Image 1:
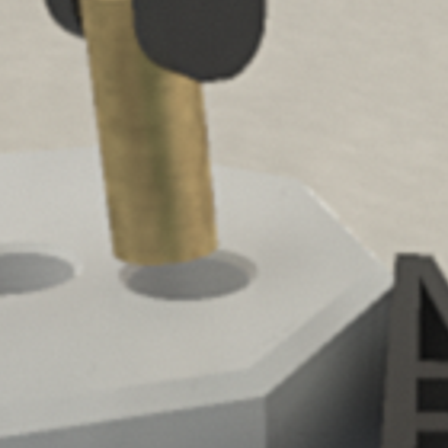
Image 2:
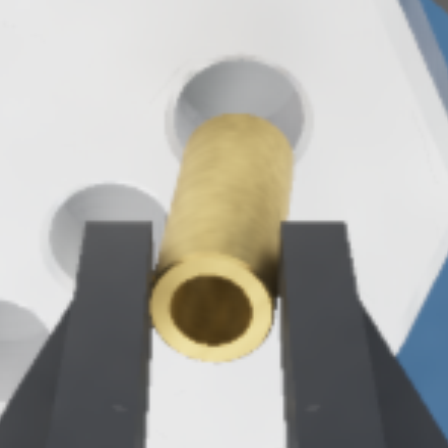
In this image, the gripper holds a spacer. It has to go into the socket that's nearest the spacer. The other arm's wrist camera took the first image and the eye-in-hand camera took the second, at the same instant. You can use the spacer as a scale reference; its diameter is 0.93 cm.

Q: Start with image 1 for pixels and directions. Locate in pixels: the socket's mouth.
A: (188, 272)
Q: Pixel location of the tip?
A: (165, 248)
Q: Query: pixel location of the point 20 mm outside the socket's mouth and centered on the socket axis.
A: (178, 53)
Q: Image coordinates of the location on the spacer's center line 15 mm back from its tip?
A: (146, 79)
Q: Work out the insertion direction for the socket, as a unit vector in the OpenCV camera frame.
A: [-0.04, 0.90, 0.44]
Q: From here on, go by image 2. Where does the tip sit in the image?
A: (238, 163)
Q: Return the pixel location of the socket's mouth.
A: (238, 123)
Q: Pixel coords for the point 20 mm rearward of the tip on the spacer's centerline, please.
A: (214, 292)
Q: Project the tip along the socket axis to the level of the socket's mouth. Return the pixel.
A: (238, 147)
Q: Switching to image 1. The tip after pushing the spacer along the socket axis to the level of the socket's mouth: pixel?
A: (167, 278)
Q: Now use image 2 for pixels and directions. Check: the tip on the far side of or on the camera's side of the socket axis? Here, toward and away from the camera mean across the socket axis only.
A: far side
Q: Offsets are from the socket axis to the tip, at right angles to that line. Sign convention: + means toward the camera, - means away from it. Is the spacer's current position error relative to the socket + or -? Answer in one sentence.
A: The error is -.
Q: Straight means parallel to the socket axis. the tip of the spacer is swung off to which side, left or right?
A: right
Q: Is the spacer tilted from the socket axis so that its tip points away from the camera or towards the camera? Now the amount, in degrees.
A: 0°
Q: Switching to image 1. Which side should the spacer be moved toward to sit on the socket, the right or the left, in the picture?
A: right
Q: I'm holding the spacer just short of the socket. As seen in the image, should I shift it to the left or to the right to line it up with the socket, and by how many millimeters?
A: To the right, 1.9 mm
